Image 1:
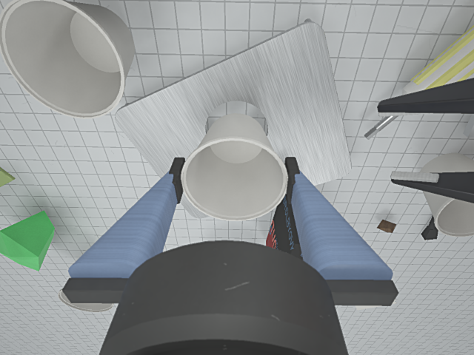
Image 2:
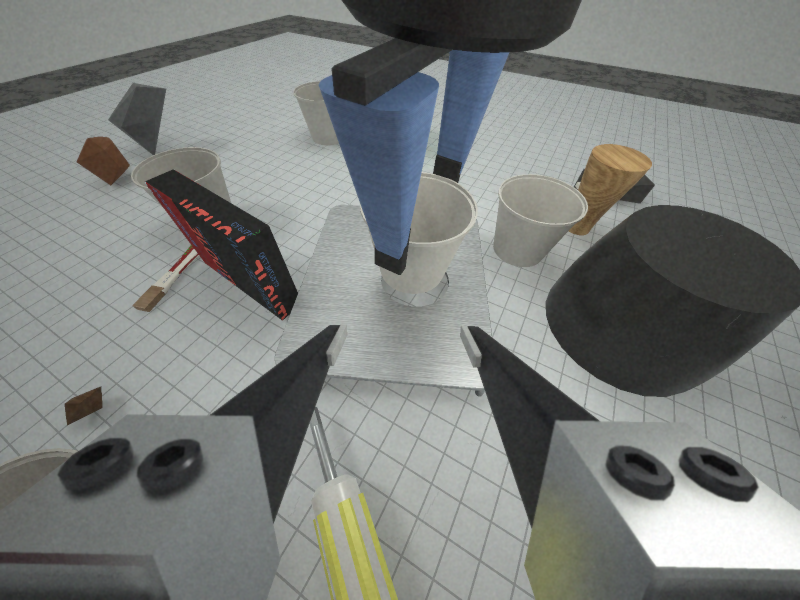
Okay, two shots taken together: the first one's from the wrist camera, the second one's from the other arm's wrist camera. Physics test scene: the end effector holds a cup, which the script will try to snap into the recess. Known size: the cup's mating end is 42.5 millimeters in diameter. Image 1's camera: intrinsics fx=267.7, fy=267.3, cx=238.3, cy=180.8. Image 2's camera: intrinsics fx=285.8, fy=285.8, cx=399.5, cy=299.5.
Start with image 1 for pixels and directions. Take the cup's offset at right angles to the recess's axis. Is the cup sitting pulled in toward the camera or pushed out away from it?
Pushed out away from the camera, 2.9 mm.
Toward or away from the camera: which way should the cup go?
Toward the camera
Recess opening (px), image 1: [236, 130]
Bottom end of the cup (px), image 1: [236, 140]
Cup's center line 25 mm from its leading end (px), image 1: [235, 159]
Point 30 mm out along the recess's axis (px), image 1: [235, 153]
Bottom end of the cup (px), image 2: [412, 269]
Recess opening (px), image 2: [415, 279]
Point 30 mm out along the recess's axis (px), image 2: [417, 247]
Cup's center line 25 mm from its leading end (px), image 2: [414, 241]
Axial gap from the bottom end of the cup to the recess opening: 8.6 mm
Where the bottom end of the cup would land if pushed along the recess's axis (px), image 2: [411, 277]
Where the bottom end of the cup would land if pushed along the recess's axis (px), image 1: [236, 134]
